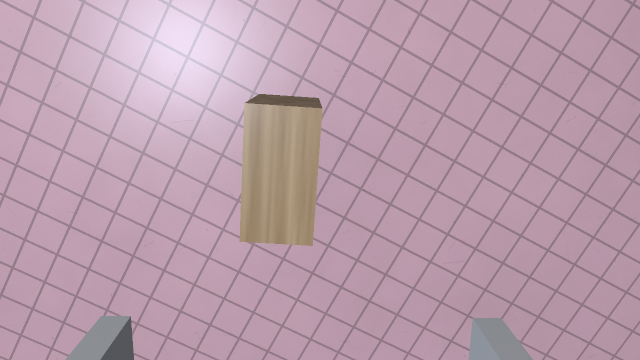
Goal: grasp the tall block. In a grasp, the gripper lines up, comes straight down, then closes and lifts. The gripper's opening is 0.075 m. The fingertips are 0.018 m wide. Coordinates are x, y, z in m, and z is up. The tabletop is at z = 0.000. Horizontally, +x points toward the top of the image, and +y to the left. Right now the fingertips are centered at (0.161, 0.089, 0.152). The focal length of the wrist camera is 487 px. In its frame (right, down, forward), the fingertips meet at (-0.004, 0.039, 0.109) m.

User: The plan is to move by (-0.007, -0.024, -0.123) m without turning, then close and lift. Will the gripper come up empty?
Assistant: Yes.

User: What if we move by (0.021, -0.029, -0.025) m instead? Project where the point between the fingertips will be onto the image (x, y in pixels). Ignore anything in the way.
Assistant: (413, 229)

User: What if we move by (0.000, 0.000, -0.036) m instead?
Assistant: (304, 284)
